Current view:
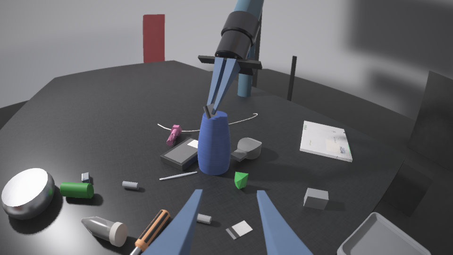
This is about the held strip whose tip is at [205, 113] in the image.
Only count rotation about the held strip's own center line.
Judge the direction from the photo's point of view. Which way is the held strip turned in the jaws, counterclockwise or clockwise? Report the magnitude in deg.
Counterclockwise, 26 degrees
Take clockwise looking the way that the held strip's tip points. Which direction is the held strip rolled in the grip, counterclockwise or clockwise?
Clockwise
